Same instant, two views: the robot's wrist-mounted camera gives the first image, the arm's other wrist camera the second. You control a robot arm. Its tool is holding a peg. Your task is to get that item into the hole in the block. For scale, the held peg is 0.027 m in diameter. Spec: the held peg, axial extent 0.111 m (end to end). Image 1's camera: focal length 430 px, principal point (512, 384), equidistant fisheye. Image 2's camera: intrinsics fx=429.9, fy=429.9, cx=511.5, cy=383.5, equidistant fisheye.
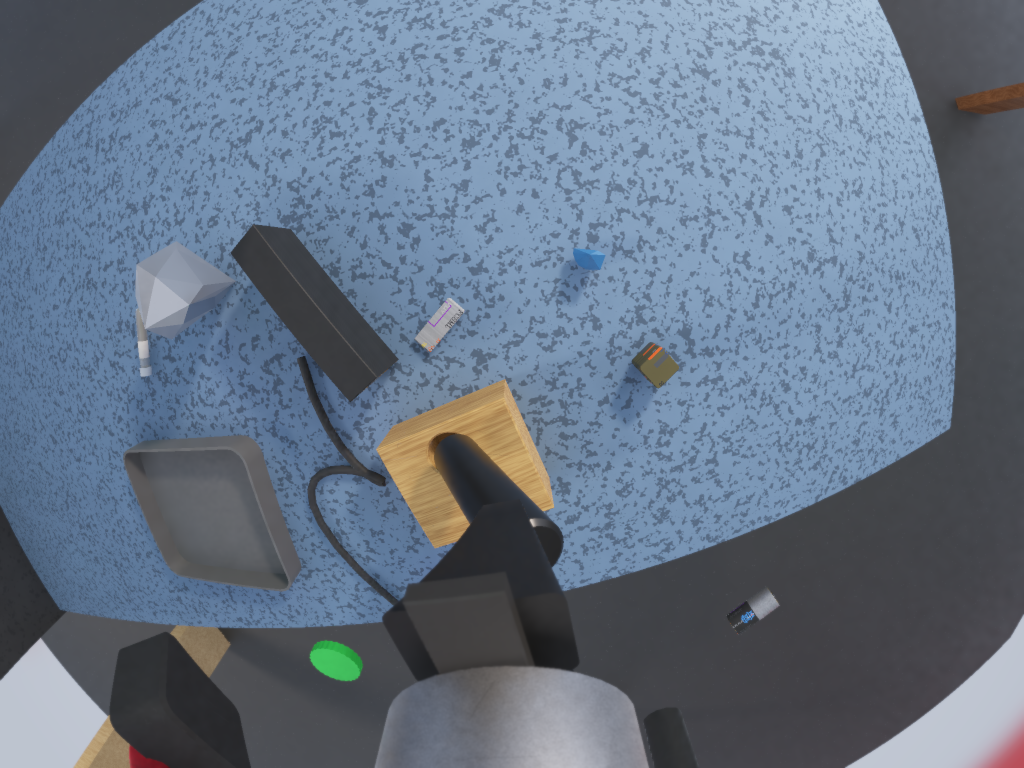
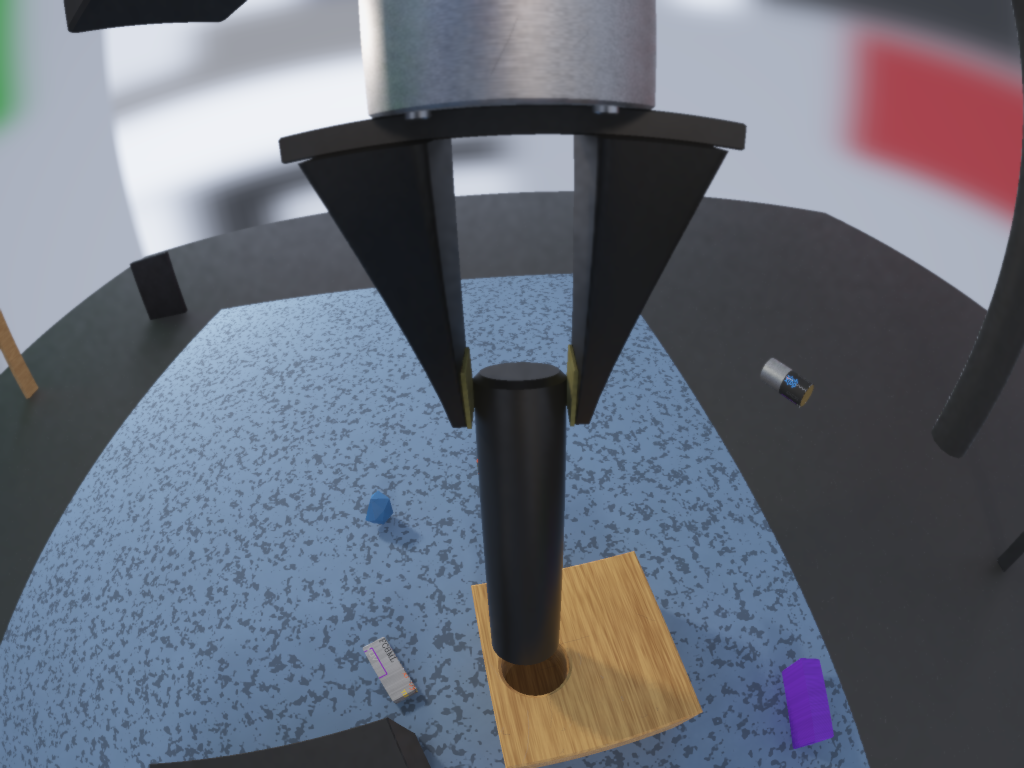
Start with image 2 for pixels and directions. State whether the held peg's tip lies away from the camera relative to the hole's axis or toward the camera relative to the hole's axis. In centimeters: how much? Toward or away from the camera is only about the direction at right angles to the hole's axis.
Away, 0.6 cm
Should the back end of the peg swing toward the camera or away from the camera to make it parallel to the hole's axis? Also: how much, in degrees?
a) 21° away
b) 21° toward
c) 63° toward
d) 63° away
b
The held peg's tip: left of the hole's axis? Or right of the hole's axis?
Left
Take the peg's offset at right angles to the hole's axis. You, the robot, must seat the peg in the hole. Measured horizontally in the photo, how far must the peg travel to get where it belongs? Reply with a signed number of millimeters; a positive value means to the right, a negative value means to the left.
+4 mm
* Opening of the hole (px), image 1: (450, 454)
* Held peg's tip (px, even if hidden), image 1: (456, 455)
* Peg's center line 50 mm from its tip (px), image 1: (481, 488)
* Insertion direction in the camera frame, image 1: [0.00, -0.26, 0.97]
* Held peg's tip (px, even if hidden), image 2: (525, 643)
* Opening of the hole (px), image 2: (535, 663)
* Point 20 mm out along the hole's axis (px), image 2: (535, 649)
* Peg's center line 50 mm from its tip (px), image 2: (523, 548)
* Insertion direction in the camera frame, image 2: [0.03, 0.81, 0.59]
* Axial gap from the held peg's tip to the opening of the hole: 1.1 cm
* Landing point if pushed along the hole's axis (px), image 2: (525, 651)
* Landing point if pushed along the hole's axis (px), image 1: (458, 447)
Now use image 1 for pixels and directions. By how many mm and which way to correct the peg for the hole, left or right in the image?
3 mm left
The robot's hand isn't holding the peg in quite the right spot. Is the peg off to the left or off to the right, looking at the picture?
It's off to the right.
